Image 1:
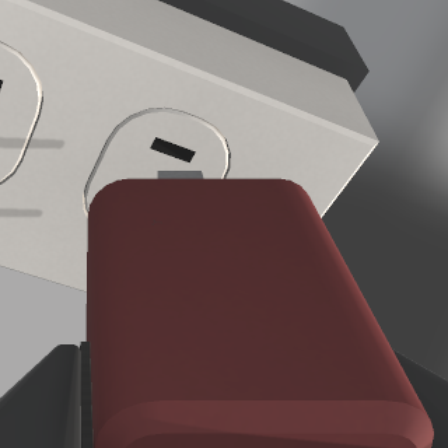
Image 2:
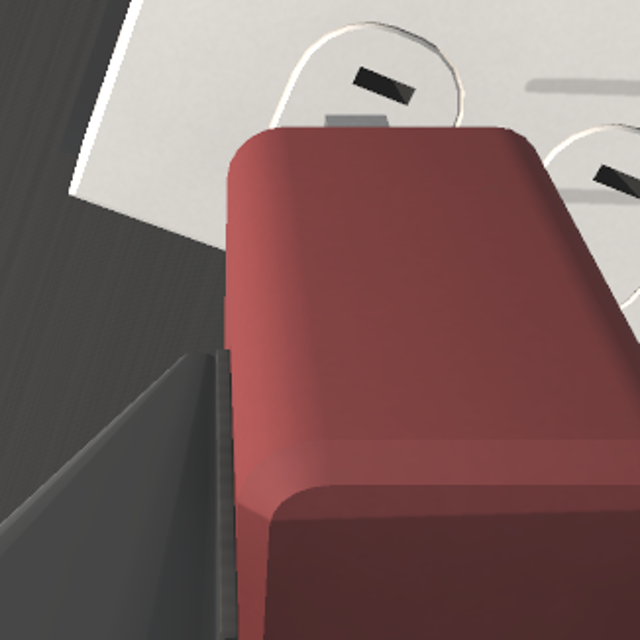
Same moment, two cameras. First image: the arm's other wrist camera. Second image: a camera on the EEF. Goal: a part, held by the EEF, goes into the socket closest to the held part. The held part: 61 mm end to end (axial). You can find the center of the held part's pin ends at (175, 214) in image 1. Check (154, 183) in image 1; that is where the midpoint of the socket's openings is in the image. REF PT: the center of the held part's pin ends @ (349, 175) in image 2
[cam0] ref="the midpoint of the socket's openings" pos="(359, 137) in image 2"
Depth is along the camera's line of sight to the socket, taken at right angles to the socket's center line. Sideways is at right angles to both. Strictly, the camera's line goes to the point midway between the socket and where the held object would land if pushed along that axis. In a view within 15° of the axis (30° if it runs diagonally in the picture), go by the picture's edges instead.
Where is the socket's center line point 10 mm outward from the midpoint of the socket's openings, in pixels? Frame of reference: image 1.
(159, 220)
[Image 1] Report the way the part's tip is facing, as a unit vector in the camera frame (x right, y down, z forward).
[0.00, -0.62, 0.79]
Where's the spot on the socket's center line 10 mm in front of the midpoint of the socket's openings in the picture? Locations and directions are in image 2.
(371, 167)
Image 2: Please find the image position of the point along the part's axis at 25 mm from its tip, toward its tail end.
(379, 308)
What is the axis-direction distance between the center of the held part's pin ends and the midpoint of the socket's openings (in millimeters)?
9.8
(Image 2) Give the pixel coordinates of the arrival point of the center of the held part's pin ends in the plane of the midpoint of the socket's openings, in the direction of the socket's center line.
(339, 145)
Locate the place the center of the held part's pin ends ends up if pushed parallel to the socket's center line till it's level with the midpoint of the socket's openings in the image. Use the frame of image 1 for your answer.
(169, 178)
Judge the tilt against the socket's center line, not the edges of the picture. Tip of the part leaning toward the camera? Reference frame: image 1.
No
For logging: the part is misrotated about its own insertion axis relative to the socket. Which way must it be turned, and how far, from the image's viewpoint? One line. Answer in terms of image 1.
clockwise 21 degrees
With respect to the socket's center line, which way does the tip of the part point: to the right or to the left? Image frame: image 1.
Left
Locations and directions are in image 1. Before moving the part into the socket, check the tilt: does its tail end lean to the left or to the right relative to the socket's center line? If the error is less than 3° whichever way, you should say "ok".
ok
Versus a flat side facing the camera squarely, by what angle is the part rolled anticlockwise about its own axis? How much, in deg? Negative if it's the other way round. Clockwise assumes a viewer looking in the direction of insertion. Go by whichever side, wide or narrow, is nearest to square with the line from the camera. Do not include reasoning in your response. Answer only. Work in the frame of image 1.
-16
